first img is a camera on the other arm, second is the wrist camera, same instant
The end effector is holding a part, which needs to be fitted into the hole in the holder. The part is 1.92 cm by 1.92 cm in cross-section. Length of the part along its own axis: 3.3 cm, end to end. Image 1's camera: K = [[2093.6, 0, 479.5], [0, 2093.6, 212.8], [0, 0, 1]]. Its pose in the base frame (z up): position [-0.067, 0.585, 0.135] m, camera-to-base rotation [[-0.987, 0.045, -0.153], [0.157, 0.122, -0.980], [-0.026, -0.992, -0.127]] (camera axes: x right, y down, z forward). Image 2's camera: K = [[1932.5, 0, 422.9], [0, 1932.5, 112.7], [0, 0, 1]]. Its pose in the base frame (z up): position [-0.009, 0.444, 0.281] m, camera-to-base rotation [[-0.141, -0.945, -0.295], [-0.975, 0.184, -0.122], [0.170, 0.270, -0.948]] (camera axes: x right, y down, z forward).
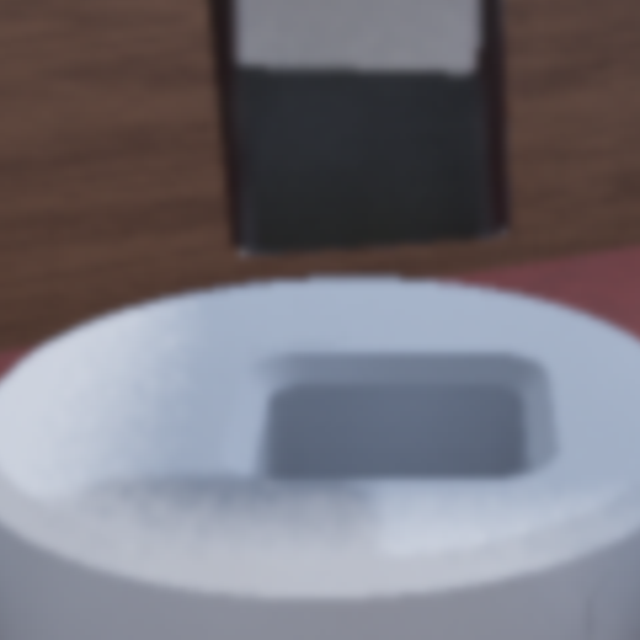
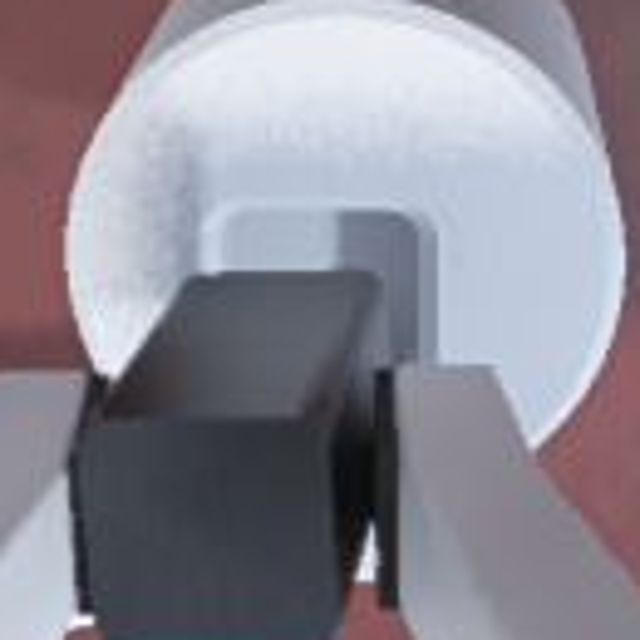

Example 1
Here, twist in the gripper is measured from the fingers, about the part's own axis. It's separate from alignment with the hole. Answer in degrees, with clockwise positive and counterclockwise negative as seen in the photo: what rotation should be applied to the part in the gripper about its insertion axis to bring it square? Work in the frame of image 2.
+4°
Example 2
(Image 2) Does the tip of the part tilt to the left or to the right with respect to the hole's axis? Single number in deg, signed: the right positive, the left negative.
6
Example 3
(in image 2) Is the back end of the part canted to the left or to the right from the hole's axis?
Left
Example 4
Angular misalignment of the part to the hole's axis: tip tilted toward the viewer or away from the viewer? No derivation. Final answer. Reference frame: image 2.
Away
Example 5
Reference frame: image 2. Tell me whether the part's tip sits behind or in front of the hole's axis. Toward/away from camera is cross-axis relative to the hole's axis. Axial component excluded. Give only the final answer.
In front
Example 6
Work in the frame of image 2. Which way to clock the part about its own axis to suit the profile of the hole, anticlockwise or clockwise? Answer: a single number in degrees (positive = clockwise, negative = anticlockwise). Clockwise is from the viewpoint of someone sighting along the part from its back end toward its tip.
4
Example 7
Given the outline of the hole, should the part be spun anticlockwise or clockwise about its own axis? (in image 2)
Clockwise
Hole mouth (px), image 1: (393, 410)
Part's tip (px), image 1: (367, 194)
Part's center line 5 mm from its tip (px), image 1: (363, 128)
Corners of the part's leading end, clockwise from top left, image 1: (234, 153), (490, 136), (516, 239), (228, 260)
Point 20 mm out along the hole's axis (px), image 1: (390, 152)
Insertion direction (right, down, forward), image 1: [0.00, 0.95, 0.31]
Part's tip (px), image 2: (287, 369)
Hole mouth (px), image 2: (319, 310)
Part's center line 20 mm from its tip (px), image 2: (243, 463)
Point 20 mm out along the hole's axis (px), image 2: (304, 398)
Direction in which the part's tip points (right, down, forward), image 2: [0.11, -0.25, 0.96]
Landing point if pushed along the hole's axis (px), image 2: (301, 295)
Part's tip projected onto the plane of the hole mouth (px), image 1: (370, 420)
